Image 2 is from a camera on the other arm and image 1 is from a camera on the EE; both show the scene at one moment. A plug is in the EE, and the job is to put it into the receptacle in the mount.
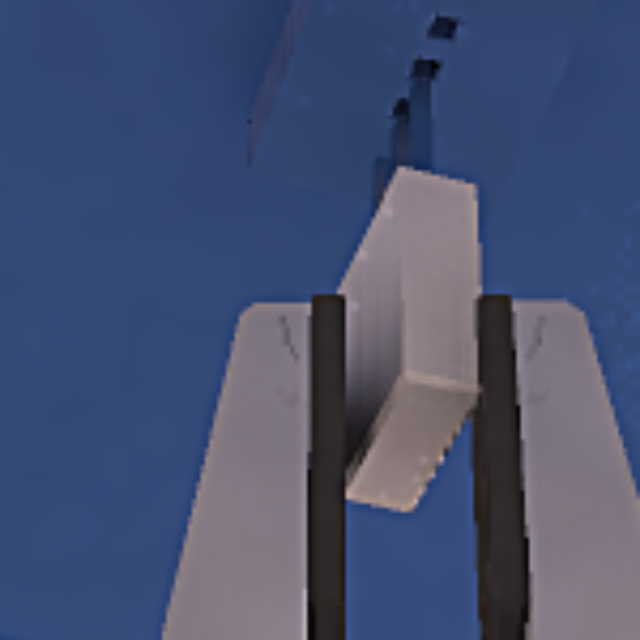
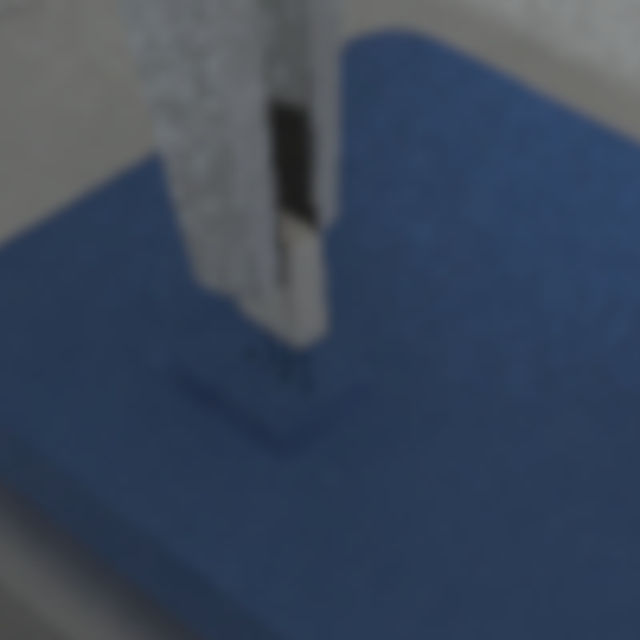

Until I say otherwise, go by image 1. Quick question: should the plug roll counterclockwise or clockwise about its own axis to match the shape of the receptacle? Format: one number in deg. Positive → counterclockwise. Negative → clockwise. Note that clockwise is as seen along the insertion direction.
1
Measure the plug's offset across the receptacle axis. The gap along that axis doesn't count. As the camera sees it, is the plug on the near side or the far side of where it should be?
the far side
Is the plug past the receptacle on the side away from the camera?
Yes
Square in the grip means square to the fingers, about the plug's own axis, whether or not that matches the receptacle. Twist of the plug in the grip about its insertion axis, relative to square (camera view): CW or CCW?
CW
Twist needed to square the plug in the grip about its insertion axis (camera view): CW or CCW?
CCW
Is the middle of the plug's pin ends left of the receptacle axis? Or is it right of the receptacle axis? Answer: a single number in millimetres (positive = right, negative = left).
-1.2
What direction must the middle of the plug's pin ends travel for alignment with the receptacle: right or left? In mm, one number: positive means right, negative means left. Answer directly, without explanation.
1.2
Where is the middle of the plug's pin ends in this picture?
(401, 125)
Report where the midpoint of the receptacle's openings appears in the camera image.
(424, 71)
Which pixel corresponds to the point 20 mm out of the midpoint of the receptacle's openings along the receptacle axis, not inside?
(435, 401)
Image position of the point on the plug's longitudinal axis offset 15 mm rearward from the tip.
(405, 364)
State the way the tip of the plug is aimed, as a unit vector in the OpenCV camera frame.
[0.02, -0.79, 0.62]
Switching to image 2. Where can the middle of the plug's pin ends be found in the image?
(290, 378)
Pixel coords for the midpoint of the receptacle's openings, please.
(268, 364)
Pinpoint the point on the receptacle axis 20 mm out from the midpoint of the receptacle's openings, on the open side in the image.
(250, 206)
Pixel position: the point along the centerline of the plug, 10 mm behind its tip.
(282, 301)
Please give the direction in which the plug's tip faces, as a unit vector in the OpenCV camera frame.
[0.05, 0.74, 0.67]
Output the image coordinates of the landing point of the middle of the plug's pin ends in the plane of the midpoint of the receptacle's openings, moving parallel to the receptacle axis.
(290, 379)
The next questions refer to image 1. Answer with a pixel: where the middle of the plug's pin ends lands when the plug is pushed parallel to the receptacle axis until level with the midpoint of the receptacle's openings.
(401, 123)
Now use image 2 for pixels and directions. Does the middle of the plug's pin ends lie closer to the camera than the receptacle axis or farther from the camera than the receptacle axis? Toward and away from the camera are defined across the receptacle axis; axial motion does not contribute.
closer
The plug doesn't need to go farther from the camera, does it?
Yes, it does.
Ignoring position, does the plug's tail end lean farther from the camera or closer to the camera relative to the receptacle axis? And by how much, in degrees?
0°
